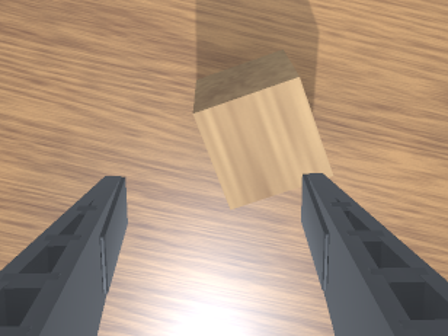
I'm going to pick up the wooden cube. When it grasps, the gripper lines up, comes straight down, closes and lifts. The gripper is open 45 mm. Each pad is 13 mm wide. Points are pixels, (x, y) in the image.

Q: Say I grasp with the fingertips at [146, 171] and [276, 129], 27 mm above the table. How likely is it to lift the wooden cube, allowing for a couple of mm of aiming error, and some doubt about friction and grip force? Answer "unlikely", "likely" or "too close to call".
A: unlikely
